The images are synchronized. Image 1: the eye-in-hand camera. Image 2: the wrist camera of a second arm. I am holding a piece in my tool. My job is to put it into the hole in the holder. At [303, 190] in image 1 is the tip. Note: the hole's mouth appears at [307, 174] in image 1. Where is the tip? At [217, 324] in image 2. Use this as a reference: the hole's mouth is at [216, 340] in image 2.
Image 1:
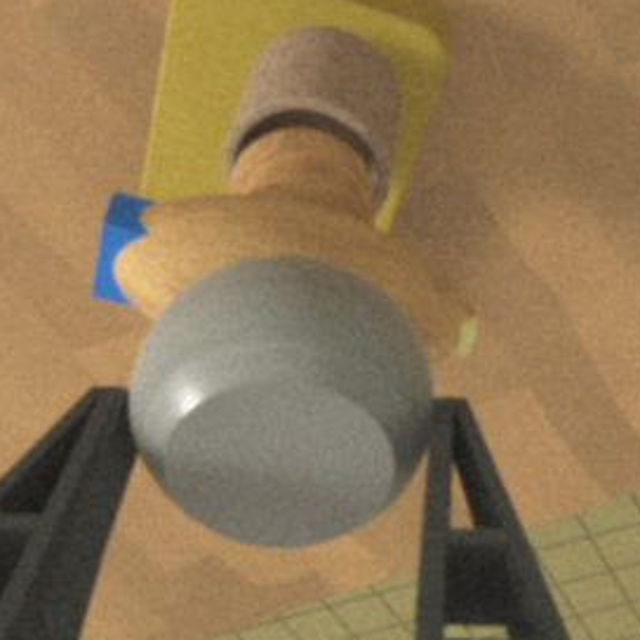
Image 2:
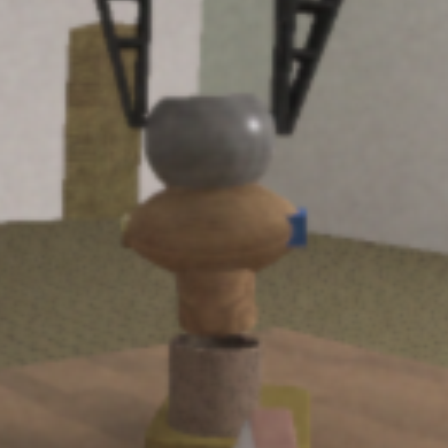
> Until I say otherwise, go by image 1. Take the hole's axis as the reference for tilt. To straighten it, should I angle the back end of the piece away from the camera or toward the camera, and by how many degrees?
Away from the camera, 6 degrees
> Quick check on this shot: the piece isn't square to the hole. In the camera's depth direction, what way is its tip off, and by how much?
Away from the camera, 6°
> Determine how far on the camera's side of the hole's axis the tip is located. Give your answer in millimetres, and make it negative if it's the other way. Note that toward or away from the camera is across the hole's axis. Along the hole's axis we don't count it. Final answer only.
0.0
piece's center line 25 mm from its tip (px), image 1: [297, 264]
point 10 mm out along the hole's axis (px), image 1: [299, 204]
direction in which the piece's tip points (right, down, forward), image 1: [-0.09, -0.63, 0.77]
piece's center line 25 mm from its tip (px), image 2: [214, 250]
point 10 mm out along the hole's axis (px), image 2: [218, 311]
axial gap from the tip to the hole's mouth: 5.5 mm
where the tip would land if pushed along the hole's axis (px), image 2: [216, 340]
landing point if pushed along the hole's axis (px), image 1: [307, 174]
